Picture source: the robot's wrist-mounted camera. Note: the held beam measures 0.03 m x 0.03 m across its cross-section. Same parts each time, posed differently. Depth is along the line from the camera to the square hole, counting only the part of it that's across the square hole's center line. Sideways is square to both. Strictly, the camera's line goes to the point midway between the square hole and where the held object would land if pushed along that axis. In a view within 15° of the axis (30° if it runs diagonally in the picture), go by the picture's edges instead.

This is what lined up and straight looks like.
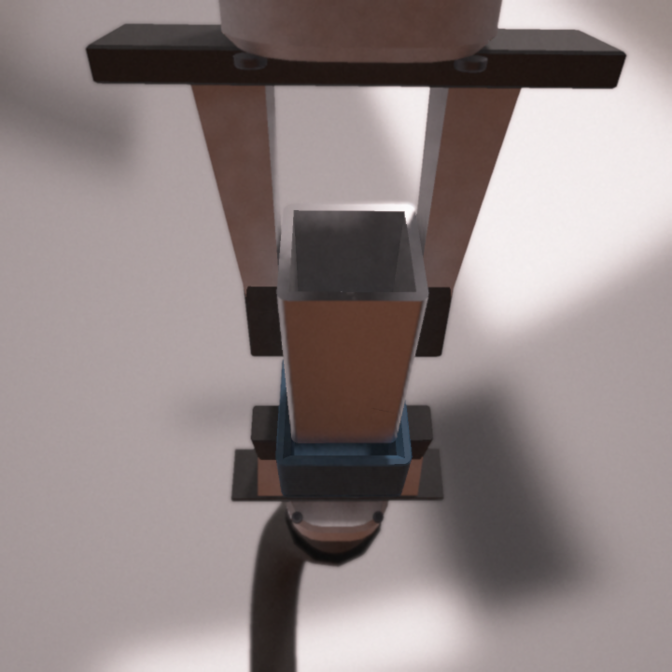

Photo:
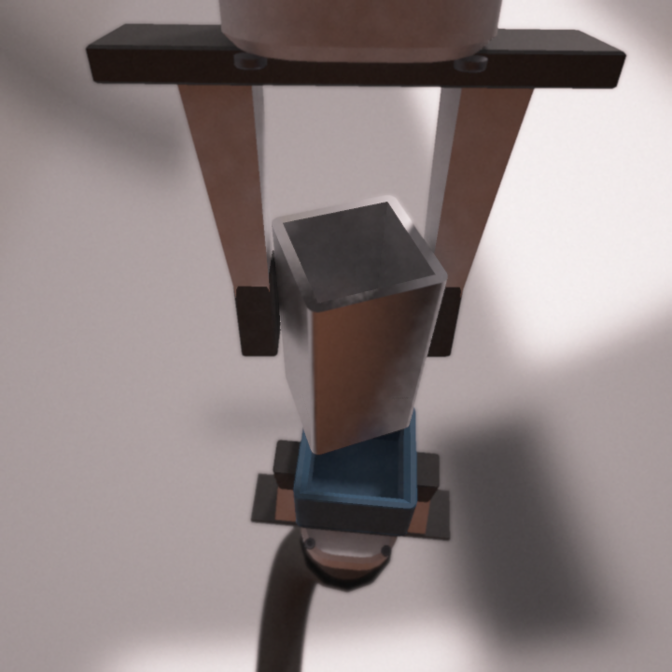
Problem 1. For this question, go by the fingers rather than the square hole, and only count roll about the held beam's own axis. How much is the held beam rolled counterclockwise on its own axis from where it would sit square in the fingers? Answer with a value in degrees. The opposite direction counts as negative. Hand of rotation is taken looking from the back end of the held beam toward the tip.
19
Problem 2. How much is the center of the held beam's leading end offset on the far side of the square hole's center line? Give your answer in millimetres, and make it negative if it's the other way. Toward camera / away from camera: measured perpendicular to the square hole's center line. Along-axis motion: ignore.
1.6
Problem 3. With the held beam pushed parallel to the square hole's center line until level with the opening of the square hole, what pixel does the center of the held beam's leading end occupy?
[343, 442]
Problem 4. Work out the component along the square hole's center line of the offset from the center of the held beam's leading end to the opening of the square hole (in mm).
27.0 mm

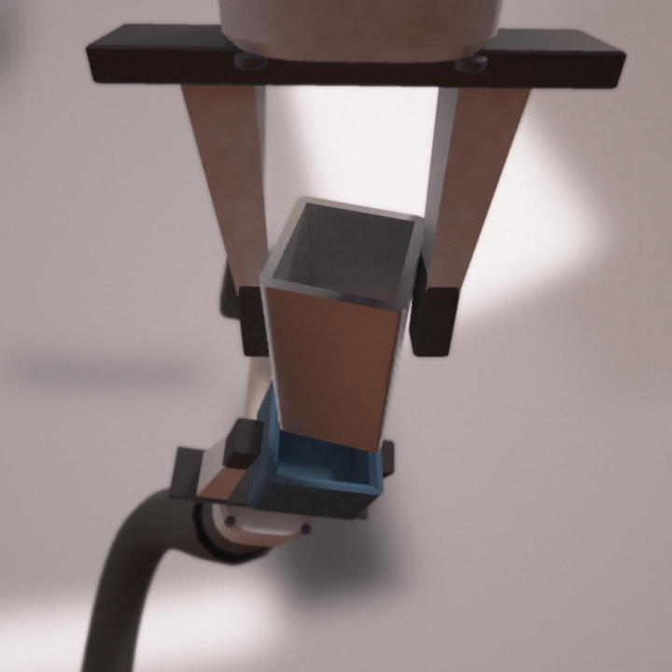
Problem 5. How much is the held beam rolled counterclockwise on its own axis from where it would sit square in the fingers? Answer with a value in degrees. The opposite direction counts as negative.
-15
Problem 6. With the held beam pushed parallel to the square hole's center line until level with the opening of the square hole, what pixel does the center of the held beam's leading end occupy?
[317, 431]
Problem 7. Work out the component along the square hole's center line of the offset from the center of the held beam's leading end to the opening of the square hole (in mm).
22.7 mm

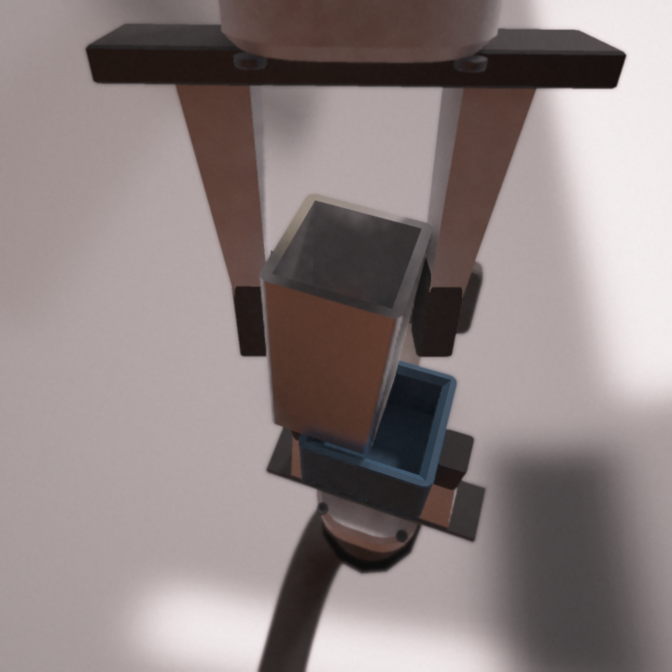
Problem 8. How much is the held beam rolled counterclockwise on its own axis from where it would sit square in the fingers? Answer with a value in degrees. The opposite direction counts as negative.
-19
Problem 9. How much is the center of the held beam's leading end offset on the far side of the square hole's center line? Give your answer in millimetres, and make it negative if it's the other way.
2.5
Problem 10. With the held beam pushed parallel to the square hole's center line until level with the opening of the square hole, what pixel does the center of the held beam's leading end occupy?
[335, 397]
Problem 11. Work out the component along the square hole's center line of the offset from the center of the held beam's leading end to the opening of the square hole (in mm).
0.8 mm
